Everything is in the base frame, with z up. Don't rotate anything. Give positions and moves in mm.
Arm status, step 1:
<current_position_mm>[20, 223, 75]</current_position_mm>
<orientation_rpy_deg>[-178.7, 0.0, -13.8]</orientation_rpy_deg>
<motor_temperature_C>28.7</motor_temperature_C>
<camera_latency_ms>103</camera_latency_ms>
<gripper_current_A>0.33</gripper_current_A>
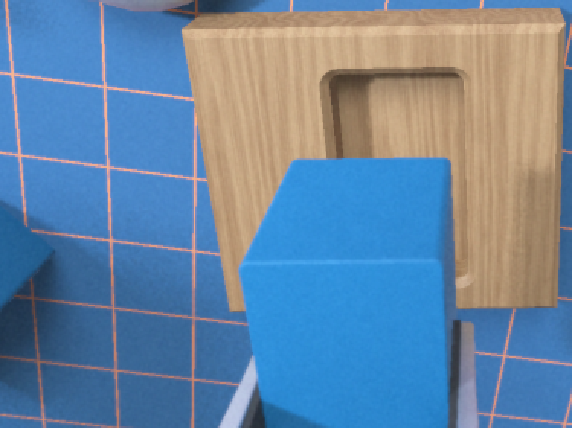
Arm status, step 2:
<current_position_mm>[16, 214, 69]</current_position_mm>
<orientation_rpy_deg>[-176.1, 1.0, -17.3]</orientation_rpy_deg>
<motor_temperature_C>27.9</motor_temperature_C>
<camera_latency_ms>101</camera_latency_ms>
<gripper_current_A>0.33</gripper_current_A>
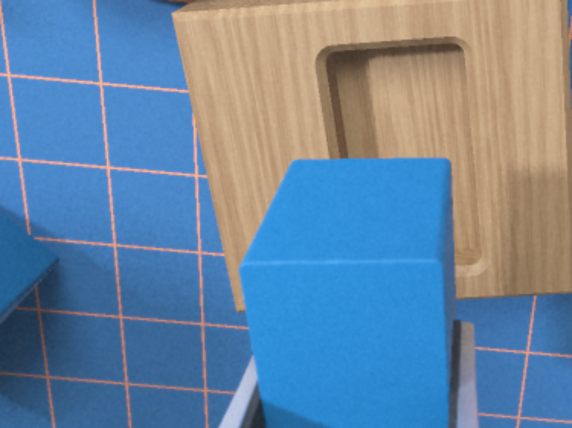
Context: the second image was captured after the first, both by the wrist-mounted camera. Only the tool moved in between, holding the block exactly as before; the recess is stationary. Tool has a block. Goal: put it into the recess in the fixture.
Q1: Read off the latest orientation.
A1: [-176.1, 1.0, -17.3]

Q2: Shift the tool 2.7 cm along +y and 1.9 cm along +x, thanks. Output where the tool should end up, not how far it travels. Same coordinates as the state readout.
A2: [35, 241, 69]

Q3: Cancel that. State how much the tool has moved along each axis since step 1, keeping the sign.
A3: [-4, -9, -6]

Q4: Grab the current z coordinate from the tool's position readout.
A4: 69 mm
